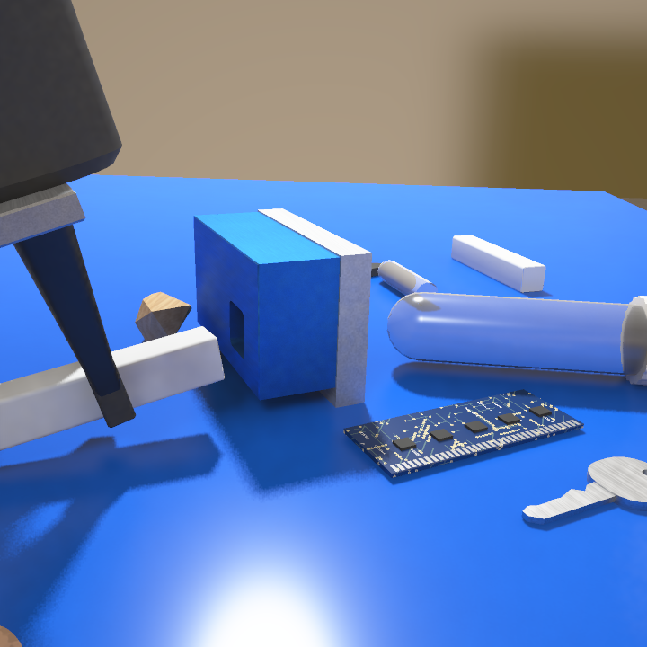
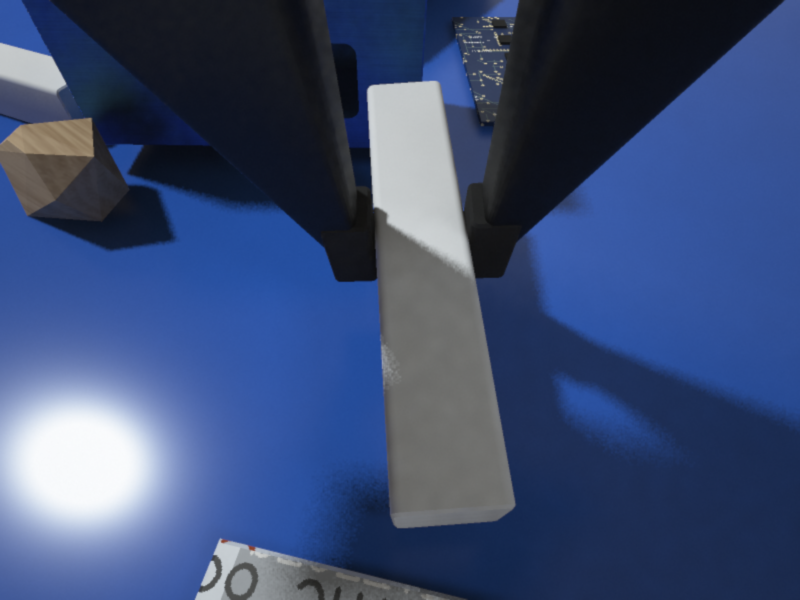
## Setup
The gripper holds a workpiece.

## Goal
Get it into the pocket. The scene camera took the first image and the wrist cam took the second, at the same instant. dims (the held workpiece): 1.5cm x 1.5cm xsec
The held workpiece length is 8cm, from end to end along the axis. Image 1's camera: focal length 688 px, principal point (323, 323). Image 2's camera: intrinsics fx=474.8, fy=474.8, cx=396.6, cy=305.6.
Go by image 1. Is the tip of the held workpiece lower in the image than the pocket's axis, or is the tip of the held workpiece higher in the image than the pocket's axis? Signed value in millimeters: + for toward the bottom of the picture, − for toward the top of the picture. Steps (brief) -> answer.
Tip at (213, 352), pocket at (236, 329)
Gap along the axis ≈ 13.8 mm
Pushed straight in, it lands at (254, 346)
Its miss has a component of 19.5 px toward the bottom of the picture
Scale that way ≈ 2.89 px/mm
Offset = 19.5 / 2.89 = 6.7 mm
So: 6.7
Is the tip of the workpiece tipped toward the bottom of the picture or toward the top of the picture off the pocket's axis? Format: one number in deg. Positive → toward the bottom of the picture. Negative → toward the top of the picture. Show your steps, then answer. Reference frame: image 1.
Tip at (213, 352)
50 mm back along its center line: (55, 399)
If it were straight, that would be at (49, 374)
The difference has a component of 26.1 px toward the bottom of the picture
At about 3.36 px/mm, that's 26.1 / 3.36 = 7.8 mm
Its tail end leans asin(7.8 / 50) = 9° that way, so its tip points toward the top of the picture
So: -9
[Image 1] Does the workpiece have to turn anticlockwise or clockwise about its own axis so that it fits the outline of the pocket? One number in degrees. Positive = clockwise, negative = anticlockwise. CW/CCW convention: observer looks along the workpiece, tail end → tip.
3
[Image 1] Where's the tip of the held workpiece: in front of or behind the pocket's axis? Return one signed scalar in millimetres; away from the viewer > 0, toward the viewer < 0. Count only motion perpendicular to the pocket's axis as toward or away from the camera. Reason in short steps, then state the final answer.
Image 1: tip at (213, 352), pocket at (236, 329)
Image 2: tip at (404, 113), pocket at (320, 82)
Let g be the gap along the axis, d the offset away from image 1's camera, and s the offset downward in image 1
s ≈ 6.7 mm
In image 1 it looks 8.3 mm out along the axis: 0.96 g + 0.27 d = 8.3
In image 2 it looks 18.5 mm across the axis (right is positive): -0.78 d + 0.63 s = 18.5
Solving: g = 13.8 mm, d = -18.3 mm
So: -18.3
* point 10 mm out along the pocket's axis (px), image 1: (209, 332)
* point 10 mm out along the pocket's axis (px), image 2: (315, 105)
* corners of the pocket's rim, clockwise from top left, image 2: (274, 42), (355, 43), (359, 118), (288, 117)
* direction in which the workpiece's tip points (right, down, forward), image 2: [-0.07, -0.86, 0.50]
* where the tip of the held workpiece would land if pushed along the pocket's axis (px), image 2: (403, 81)
